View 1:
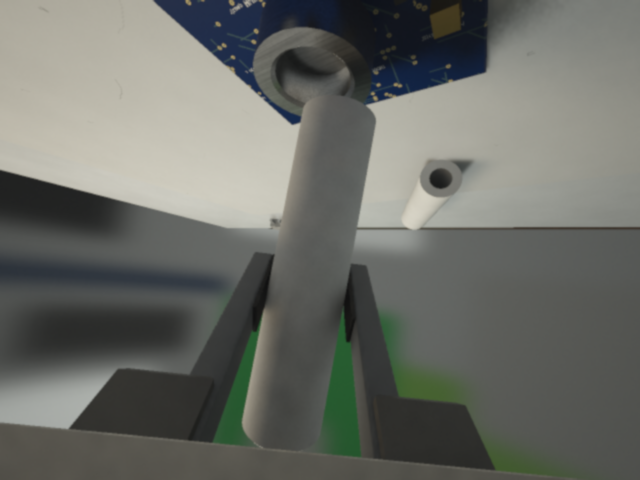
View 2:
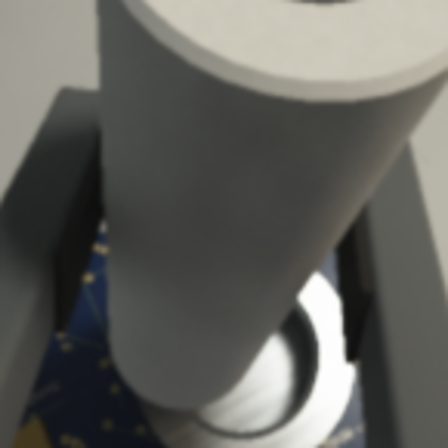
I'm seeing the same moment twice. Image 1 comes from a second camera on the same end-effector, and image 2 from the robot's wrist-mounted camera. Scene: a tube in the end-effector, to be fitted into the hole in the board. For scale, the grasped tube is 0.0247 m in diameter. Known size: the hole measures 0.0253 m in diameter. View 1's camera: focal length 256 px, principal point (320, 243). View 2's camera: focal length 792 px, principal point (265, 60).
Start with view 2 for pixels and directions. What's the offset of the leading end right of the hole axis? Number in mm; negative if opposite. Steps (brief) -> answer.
Leading end at (185, 328), hole at (243, 352)
Gap along the axis ≈ 10.6 mm
Pushed straight in, it lands at (186, 339)
Its miss has a component of 57.6 px left
Scale that way ≈ 5.68 px/mm
Offset = 57.6 / 5.68 = 10.1 mm
Final answer: -10.1
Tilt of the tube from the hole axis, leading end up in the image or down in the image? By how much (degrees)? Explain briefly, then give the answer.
Leading end at (185, 328)
50 mm back along its center line: (217, 219)
If it were straight, that would be at (184, 246)
The difference has a component of 28.3 px up in the image
At about 8.88 px/mm, that's 28.3 / 8.88 = 3.2 mm
Its back end leans asin(3.2 / 50) = 4° that way, so its leading end points down in the image
Final answer: 4° down
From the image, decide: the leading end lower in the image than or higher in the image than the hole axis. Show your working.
Leading end at (185, 328), hole at (243, 352)
Gap along the axis ≈ 10.6 mm
Pushed straight in, it lands at (186, 339)
Its miss has a component of 12.2 px up in the image
Scale that way ≈ 5.96 px/mm
Offset = 12.2 / 5.96 = 2.0 mm
Final answer: higher
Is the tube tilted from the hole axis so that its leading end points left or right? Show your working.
Leading end at (185, 328)
50 mm back along its center line: (217, 219)
If it were straight, that would be at (184, 246)
The difference has a component of 31.7 px right
At about 9.05 px/mm, that's 31.7 / 9.05 = 3.5 mm
Its back end leans asin(3.5 / 50) = 4° that way, so its leading end points left
Final answer: left
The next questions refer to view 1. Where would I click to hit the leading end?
(339, 119)
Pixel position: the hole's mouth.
(312, 83)
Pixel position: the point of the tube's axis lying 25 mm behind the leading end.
(325, 191)
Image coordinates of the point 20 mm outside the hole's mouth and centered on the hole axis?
(305, 139)
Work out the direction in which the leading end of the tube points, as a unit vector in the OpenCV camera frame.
[0.18, -0.98, 0.05]
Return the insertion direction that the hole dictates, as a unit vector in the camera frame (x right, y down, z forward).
[0.12, -0.99, 0.12]
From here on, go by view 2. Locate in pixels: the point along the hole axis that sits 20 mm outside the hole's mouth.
(251, 332)
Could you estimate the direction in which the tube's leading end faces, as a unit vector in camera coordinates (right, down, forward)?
[-0.15, 0.53, 0.84]
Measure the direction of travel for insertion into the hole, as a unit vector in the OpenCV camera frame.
[-0.09, 0.48, 0.88]
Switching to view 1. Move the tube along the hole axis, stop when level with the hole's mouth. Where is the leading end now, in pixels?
(342, 90)
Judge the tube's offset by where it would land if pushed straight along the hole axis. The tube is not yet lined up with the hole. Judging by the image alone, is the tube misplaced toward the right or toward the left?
Toward the right
